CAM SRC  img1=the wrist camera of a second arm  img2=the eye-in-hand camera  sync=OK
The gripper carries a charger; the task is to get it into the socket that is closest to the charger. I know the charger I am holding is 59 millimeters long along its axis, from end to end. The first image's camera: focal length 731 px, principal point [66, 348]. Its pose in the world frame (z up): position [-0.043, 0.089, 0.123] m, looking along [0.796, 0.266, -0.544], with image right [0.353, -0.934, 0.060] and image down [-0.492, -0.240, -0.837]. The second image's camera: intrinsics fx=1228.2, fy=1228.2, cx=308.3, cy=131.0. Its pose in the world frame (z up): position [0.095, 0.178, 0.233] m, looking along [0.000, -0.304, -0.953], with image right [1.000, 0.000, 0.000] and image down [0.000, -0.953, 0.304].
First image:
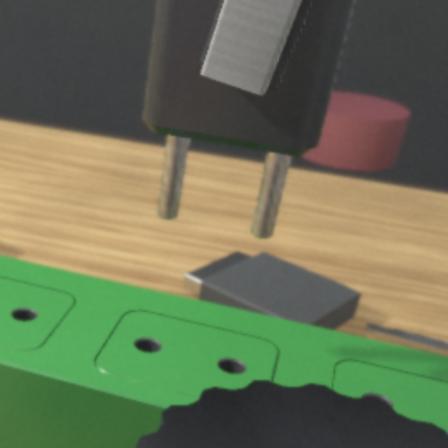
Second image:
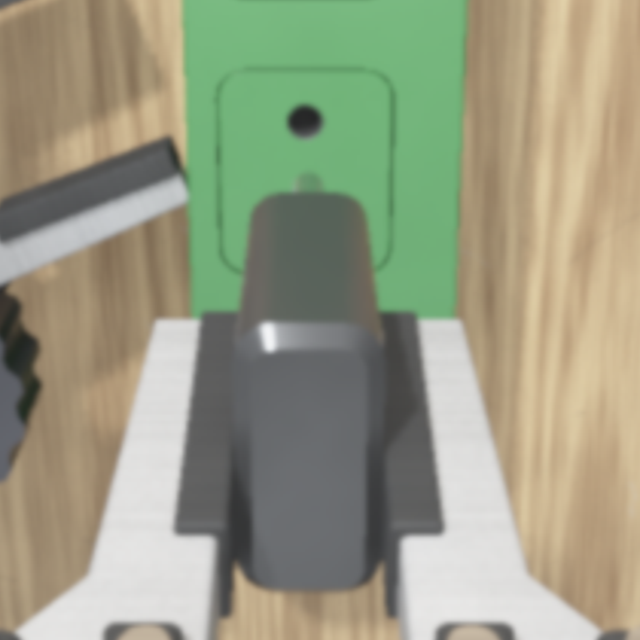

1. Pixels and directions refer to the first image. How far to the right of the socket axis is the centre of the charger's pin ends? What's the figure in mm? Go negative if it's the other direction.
0
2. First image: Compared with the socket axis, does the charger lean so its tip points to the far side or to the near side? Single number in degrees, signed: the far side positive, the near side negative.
0
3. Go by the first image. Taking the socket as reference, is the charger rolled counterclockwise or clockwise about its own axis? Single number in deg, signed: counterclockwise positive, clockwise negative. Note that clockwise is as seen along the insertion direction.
0
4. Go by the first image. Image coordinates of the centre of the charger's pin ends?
[213, 225]
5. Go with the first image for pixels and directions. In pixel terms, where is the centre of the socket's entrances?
[189, 355]
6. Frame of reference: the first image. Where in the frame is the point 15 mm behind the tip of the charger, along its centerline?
[226, 151]
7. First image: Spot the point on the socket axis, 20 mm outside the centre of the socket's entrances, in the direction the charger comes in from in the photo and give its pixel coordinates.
[203, 274]
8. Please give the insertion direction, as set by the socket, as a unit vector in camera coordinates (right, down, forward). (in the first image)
[-0.06, 0.84, 0.54]
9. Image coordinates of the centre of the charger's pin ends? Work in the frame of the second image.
[308, 245]
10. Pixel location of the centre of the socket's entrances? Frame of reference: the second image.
[305, 175]
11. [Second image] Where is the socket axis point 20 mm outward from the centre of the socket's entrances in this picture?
[304, 218]
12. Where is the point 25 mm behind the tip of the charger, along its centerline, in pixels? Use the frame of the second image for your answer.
[308, 323]
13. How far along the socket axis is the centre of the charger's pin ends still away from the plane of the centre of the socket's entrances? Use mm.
31 mm
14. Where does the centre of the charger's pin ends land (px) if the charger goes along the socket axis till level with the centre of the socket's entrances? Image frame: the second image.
[308, 175]
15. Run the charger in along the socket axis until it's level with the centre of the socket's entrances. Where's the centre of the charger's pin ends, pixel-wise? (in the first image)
[189, 354]
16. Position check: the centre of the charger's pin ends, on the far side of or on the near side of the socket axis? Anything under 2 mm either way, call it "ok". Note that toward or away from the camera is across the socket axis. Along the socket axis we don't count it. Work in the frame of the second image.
ok
